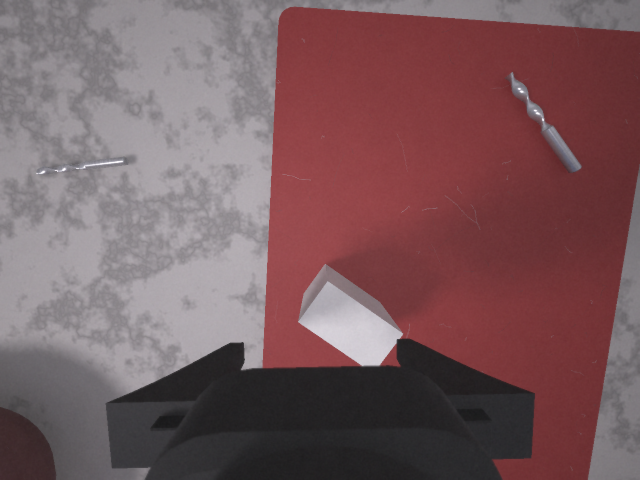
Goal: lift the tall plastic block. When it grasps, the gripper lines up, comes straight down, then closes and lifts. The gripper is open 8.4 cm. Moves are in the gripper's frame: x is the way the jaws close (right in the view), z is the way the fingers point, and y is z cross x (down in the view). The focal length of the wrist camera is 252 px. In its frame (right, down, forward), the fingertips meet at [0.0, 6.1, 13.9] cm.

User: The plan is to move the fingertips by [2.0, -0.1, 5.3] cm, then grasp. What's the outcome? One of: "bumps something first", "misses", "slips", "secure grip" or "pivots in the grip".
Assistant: secure grip

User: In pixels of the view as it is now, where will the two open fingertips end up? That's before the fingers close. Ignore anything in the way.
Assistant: [291, 313] and [401, 311]

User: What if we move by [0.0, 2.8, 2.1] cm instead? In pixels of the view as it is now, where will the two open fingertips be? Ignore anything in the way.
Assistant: [255, 376] and [386, 373]

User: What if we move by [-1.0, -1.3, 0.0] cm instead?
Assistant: [225, 329] and [378, 326]

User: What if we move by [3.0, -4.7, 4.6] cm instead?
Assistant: [302, 255] and [419, 252]

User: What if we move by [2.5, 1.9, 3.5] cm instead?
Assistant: [296, 349] and [416, 347]

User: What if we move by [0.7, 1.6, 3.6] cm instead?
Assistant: [270, 346] and [390, 343]

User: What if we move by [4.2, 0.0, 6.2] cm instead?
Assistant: [320, 309] and [425, 307]

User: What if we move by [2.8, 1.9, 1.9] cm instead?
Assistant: [298, 364] and [430, 361]

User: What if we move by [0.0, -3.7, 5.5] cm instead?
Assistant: [263, 265] and [374, 263]
